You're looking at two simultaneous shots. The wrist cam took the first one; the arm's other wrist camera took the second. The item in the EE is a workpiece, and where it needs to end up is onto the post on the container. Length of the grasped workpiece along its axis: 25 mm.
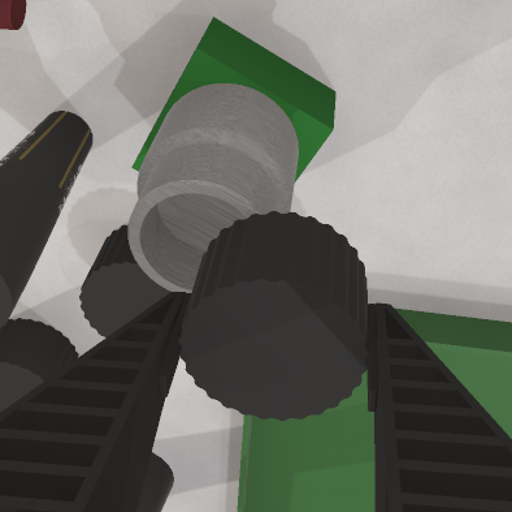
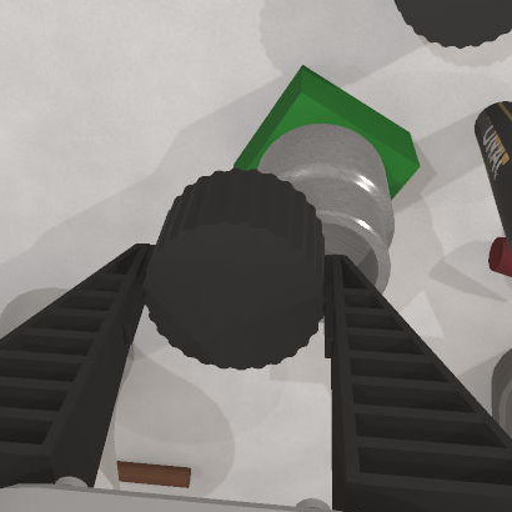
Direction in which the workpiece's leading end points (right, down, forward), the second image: [0.12, -0.48, 0.87]
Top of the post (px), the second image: [321, 270]
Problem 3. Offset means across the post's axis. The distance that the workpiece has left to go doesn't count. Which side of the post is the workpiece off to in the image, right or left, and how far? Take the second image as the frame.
Left, 20.4 mm
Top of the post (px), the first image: [198, 244]
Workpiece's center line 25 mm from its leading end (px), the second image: [232, 300]
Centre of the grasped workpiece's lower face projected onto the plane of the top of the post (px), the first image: [283, 278]
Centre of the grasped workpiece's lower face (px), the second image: [243, 240]
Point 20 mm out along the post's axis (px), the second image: [322, 319]
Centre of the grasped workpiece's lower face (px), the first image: [282, 282]
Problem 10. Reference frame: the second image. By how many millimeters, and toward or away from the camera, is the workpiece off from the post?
8.4 mm toward the camera.
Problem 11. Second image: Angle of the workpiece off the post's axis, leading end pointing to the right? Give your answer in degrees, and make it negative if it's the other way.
0
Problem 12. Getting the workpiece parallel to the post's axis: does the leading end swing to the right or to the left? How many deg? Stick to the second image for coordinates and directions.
0°
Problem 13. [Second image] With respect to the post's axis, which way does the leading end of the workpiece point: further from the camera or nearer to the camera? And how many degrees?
0°
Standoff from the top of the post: 1.4 mm
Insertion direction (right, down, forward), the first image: [0.11, -0.57, 0.81]
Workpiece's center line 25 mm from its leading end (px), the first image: [272, 354]
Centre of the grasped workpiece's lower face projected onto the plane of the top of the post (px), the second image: [243, 237]
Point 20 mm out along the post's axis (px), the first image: [181, 297]
